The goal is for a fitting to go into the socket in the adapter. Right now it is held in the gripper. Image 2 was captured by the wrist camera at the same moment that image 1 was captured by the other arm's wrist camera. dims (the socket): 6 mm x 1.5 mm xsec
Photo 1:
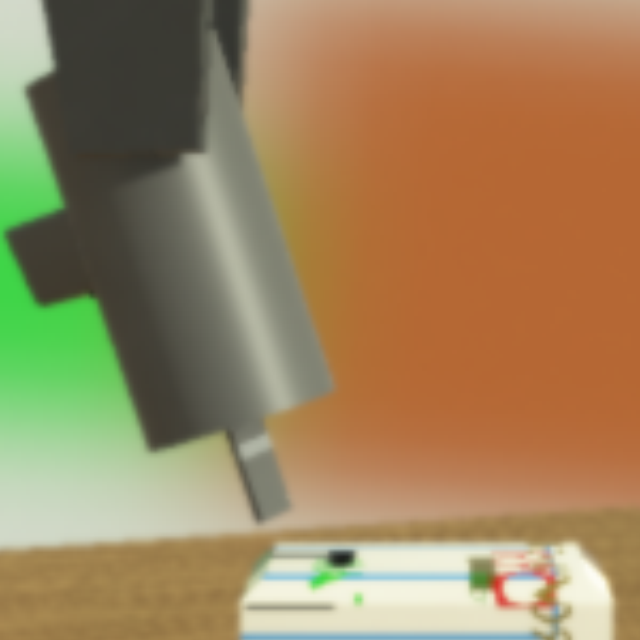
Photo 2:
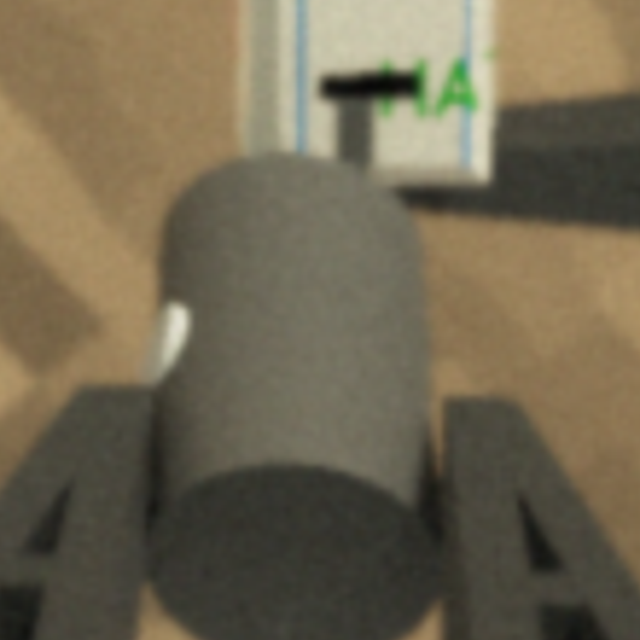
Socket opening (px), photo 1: [341, 557]
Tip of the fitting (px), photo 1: [275, 516]
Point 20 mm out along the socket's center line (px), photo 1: [339, 280]
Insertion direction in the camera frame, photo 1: [0.00, 0.98, 0.21]
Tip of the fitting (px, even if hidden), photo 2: [291, 180]
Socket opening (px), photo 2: [370, 86]
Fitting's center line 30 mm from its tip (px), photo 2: [293, 506]
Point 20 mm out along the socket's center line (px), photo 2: [406, 181]
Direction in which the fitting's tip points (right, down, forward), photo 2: [0.01, -0.60, 0.80]
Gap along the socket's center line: 2 mm
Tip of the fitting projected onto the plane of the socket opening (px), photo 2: [288, 170]
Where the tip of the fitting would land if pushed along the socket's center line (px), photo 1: [275, 544]

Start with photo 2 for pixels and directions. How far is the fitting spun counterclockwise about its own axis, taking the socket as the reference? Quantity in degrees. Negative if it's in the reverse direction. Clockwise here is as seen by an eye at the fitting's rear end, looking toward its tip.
-21

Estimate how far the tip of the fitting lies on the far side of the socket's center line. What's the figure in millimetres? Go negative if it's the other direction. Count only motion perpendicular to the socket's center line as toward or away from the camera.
3

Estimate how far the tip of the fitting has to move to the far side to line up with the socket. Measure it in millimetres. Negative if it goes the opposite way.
-3

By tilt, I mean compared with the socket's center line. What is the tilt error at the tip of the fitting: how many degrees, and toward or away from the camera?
16° toward the camera

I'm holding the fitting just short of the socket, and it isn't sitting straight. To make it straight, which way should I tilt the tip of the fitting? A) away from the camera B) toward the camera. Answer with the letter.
A

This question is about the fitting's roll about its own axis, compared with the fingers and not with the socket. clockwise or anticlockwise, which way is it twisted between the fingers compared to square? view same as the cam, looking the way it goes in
clockwise

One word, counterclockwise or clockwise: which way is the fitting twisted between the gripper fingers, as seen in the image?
clockwise

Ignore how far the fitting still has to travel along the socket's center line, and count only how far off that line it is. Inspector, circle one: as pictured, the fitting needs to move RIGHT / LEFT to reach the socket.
Right

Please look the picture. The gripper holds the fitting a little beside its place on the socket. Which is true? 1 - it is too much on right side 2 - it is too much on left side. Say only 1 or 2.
2

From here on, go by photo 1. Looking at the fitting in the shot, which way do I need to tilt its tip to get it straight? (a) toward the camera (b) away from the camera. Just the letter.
b

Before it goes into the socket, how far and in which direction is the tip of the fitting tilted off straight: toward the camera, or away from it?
5° toward the camera
